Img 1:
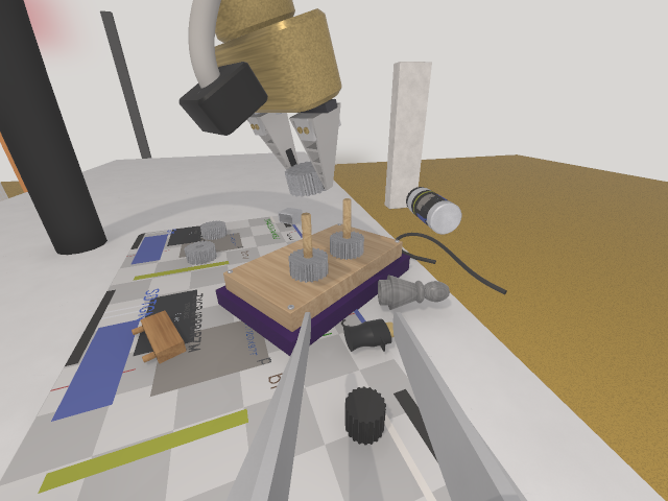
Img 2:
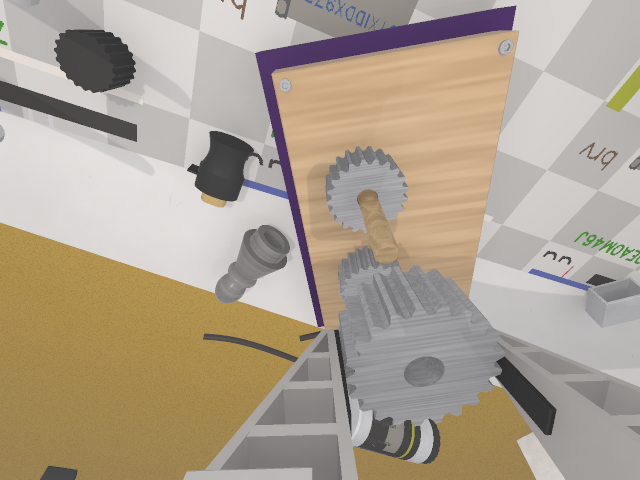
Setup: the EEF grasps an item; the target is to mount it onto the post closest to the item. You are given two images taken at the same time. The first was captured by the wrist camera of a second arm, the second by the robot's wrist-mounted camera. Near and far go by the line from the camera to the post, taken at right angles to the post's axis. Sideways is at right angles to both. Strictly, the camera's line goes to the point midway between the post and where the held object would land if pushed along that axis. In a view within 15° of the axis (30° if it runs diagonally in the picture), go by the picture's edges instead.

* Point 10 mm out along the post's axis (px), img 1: [305, 204]
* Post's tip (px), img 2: [387, 255]
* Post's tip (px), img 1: [305, 213]
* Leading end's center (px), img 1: [310, 187]
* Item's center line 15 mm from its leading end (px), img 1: [307, 173]
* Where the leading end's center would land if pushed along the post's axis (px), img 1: [312, 212]
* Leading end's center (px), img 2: [401, 321]

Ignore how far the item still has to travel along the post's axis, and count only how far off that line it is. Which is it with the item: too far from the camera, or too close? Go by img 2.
Too far from the camera, 8 mm.

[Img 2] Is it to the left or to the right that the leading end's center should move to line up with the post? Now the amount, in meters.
0.003 m right

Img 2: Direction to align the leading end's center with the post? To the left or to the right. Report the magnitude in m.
0.003 m right
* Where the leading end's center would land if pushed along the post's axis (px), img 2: [385, 271]

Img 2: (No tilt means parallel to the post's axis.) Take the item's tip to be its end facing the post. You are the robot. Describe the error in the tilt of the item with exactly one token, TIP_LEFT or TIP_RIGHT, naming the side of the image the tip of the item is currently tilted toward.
TIP_LEFT

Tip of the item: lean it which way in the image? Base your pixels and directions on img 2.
Right
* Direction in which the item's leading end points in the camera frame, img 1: [0.17, 0.83, 0.54]

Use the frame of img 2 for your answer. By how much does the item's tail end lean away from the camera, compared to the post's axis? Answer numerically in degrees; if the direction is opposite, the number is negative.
-10.6
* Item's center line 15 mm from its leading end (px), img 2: [417, 356]

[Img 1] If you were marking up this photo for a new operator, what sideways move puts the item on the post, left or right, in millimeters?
Left, 6 mm

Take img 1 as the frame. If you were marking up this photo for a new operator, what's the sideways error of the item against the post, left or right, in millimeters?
Right, 6 mm
